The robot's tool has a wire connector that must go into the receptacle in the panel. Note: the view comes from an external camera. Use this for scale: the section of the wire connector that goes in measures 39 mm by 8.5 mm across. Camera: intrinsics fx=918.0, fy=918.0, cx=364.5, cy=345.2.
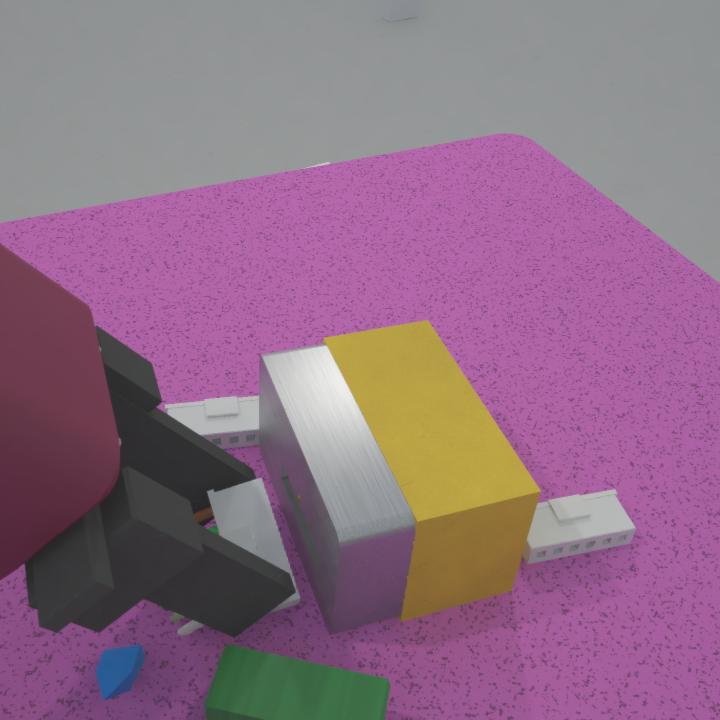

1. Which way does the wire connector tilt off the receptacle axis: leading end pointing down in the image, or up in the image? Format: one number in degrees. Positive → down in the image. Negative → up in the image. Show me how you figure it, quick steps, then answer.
Leading end at (280, 539)
10 mm back along its center line: (249, 549)
If it were straight, that would be at (248, 546)
The difference has a component of 2.9 px down in the image
At about 3.35 px/mm, that's 2.9 / 3.35 = 0.9 mm
Its rear end leans asin(0.9 / 10) = 5° that way, so its leading end points up in the image
So: -5

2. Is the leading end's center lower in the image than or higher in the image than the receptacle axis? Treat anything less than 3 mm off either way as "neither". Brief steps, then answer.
Leading end at (280, 539), receptacle at (298, 514)
Gap along the axis ≈ 8.1 mm
Pushed straight in, it lands at (305, 533)
Its miss has a component of 19.9 px down in the image
Scale that way ≈ 3.25 px/mm
Offset = 19.9 / 3.25 = 6.1 mm
So: Lower

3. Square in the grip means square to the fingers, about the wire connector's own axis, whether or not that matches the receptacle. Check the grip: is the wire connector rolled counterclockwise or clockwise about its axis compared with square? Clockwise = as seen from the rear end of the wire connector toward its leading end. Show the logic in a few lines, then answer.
Across its leading end, its midline runs from (262, 480) to (300, 600)
Square in the fingers, that would run from (264, 492) to (298, 590)
So it's rolled about 24° clockwise
So: Clockwise

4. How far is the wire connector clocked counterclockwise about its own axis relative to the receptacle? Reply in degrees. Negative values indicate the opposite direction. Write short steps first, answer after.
Across its leading end, its midline runs from (262, 480) to (300, 600)
Matched to the receptacle, that would run from (264, 492) to (298, 590)
So it's rolled about 24° clockwise
So: -24

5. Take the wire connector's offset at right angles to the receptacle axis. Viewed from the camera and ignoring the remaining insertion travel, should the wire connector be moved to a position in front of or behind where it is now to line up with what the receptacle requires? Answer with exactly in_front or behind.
behind

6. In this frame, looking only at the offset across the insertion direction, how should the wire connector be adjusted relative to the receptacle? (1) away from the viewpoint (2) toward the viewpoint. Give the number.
1

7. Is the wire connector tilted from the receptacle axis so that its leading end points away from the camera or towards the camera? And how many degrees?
Towards, 7°

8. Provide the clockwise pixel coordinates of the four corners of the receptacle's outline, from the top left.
(281, 459), (319, 554), (317, 573), (280, 478)

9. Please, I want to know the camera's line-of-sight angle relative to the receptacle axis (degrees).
78°

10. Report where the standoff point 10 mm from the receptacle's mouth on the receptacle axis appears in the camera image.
(268, 521)
